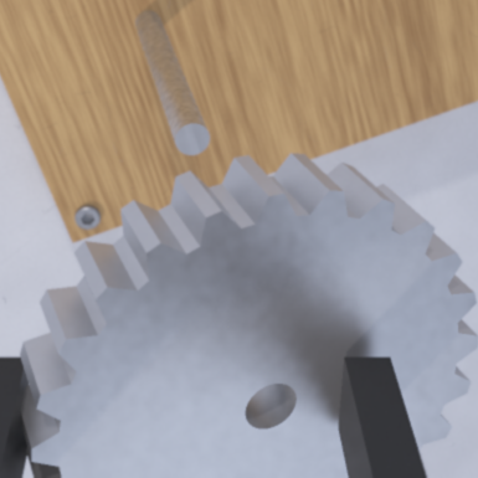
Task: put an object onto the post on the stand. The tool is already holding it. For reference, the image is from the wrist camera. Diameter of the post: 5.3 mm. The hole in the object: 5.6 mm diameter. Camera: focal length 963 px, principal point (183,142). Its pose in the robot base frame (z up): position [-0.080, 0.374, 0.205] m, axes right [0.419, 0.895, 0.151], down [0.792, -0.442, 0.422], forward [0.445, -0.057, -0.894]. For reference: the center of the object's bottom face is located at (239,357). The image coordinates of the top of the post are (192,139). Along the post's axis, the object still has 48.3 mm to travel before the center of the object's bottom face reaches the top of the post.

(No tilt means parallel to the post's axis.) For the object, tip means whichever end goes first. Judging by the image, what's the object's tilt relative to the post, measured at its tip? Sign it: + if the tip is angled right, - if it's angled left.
-10°
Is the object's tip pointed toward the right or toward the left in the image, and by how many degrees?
Toward the left, 10°
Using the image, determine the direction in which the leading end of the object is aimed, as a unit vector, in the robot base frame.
[-0.08, -0.17, -0.98]
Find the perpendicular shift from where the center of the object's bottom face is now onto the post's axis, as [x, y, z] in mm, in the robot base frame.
[-2.1, 3.9, 0.0]
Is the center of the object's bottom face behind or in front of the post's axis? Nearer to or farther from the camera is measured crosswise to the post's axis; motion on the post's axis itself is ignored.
Behind
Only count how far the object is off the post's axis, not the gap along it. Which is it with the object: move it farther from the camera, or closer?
Move it closer to the camera, 2.6 mm.
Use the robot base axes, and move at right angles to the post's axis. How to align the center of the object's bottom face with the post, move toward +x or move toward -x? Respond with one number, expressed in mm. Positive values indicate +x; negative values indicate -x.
-2.1
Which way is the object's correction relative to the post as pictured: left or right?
Right
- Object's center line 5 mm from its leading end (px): (258,386)
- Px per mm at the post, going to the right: 6.6
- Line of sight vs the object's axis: 43°
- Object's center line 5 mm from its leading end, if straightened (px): (249,387)
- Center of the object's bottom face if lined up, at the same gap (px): (264,328)
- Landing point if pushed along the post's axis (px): (175,161)
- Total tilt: 10°
